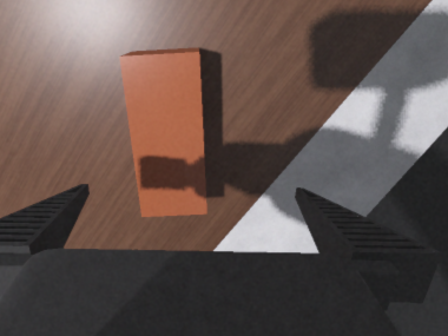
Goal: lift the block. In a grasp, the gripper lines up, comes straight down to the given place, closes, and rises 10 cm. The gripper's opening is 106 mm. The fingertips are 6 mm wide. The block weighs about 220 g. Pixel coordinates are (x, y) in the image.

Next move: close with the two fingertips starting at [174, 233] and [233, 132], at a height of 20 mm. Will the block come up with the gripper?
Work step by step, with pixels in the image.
Way in: clear.
The fingers overlap it by 20 mm from their tips.
They meet a corner or a slope.
That's too steep for friction to hold.
Answer: No.
